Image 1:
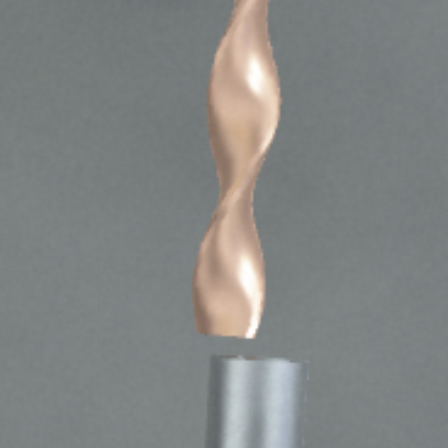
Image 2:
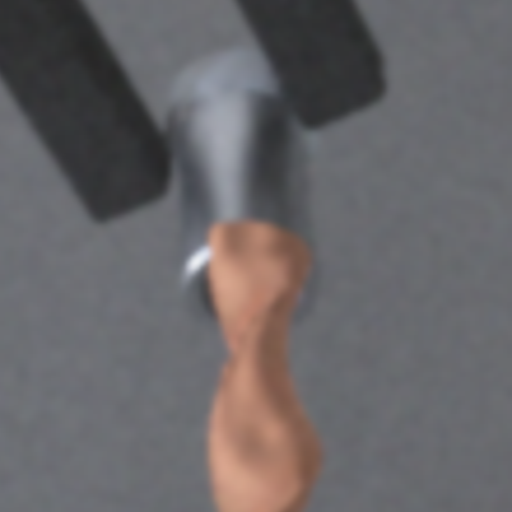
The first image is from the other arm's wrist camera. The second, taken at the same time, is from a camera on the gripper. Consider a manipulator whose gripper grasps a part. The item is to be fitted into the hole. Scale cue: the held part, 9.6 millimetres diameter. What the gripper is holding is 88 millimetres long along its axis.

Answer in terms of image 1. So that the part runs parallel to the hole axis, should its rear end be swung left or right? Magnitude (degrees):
left, 1°
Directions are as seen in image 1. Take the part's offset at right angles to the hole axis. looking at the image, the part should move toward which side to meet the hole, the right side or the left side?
the right side
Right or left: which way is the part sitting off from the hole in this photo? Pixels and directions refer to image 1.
left
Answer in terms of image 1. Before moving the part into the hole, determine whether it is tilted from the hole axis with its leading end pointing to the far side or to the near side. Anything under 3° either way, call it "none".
none
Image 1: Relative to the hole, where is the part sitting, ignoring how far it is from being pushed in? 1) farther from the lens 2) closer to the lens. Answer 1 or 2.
2
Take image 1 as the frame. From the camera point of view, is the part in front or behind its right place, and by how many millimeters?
In front, 7.4 mm
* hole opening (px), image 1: (259, 357)
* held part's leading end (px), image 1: (225, 335)
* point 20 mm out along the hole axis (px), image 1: (267, 211)
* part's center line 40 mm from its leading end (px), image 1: (249, 24)
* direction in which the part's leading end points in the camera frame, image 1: [-0.08, 1.00, 0.02]
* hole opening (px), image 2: (251, 291)
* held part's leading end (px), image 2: (260, 241)
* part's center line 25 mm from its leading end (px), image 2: (266, 440)
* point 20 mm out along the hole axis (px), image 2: (260, 443)
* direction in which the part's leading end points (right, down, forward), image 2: [-0.03, -0.78, 0.62]
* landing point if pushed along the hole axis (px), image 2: (259, 223)
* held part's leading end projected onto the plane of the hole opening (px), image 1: (224, 355)
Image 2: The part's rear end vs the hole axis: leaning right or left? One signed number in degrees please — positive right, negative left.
-1
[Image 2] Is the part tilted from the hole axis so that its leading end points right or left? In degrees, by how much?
right, 1°
